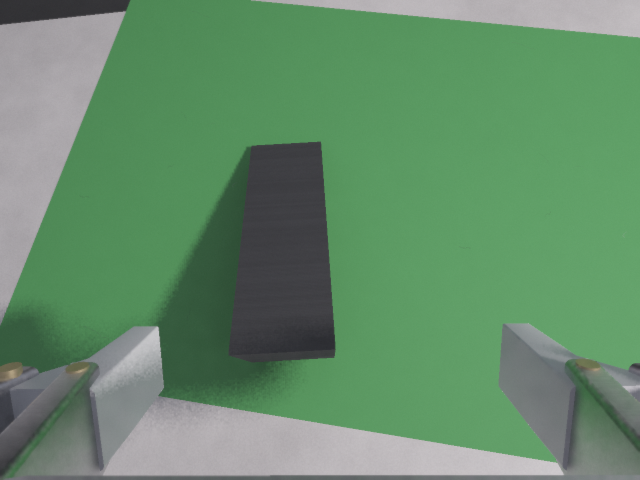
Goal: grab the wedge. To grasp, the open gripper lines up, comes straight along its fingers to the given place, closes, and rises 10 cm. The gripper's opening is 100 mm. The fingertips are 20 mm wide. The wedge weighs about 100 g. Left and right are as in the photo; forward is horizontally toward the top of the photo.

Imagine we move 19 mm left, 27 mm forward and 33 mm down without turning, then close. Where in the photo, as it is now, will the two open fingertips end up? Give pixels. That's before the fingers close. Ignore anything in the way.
[154, 292] and [408, 290]

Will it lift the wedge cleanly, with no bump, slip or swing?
Yes

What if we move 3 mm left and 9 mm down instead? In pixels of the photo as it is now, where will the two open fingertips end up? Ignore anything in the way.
[163, 359] and [480, 357]

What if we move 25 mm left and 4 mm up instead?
[69, 358] and [416, 356]

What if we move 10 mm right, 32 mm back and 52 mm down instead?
[227, 451] and [486, 450]

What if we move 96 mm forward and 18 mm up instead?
[177, 57] and [479, 50]

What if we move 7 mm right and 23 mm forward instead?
[192, 282] and [511, 279]

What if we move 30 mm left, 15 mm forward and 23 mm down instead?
[107, 319] and [384, 317]

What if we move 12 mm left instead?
[121, 358] and [458, 355]

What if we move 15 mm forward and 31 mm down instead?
[197, 321] and [462, 319]
